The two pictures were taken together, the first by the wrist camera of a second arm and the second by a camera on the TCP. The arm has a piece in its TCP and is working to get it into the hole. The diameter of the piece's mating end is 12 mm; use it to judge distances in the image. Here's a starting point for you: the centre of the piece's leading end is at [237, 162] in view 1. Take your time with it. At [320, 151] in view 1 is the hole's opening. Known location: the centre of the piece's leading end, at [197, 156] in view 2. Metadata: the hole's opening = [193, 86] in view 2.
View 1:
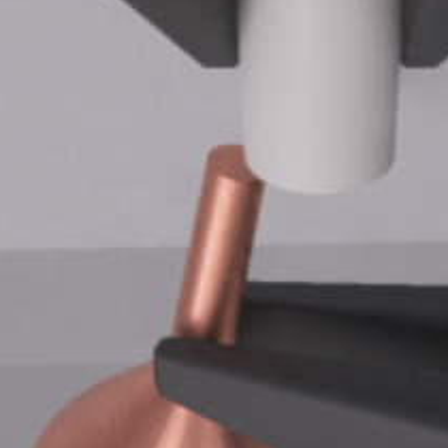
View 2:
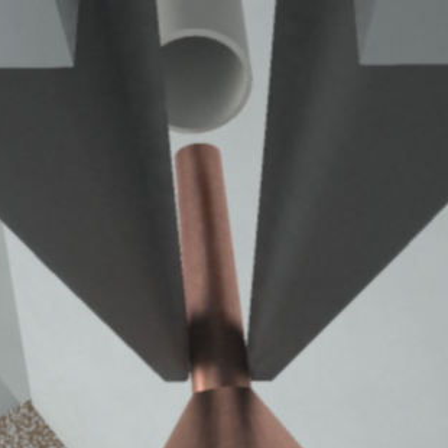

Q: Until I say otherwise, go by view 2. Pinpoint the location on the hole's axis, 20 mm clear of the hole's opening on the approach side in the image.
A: [202, 173]
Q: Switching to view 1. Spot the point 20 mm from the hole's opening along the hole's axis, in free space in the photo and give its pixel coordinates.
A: [320, 257]
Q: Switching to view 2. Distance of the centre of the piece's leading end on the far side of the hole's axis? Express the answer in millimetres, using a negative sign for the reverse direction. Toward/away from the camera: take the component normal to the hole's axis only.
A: 13.1
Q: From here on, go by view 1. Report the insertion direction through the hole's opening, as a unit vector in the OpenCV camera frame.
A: [0.00, -0.84, -0.54]
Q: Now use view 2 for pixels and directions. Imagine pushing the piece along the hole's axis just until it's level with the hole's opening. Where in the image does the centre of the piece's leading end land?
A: [196, 141]
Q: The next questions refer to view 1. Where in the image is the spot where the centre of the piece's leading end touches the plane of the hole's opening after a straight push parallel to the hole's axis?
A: [236, 140]
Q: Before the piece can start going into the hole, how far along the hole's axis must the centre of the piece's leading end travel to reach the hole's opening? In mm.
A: 3.9 mm
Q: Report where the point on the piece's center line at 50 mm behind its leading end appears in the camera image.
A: [196, 371]
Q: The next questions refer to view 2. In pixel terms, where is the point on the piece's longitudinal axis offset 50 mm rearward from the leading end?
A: [222, 395]
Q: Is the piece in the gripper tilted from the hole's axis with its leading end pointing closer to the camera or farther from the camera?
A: Closer
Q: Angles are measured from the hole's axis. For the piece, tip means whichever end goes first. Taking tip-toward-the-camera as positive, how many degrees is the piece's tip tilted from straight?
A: 13.0 degrees
